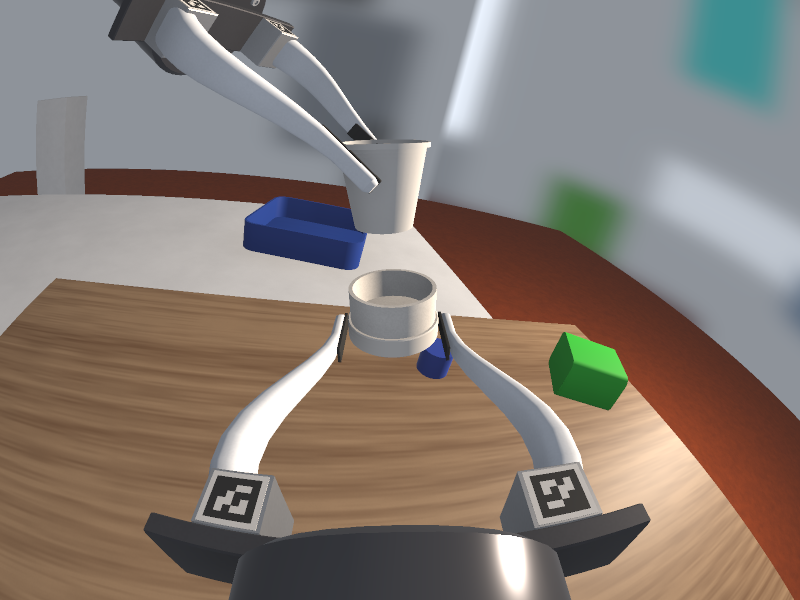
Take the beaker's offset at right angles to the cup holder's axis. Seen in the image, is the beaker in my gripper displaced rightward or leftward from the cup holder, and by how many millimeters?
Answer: Leftward, 3.3 mm
